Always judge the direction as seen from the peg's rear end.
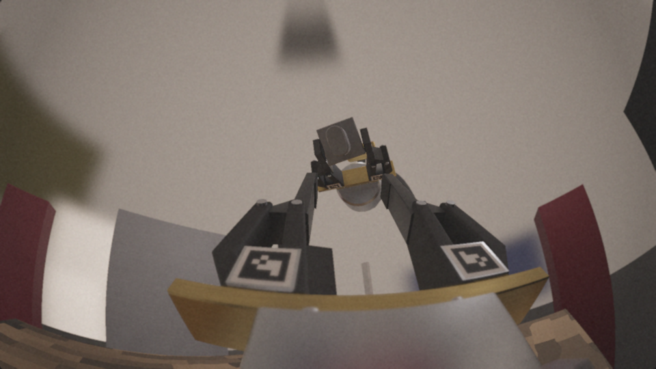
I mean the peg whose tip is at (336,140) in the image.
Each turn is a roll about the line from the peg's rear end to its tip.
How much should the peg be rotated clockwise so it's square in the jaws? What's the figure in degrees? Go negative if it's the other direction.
-7

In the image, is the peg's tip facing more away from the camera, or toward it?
Toward
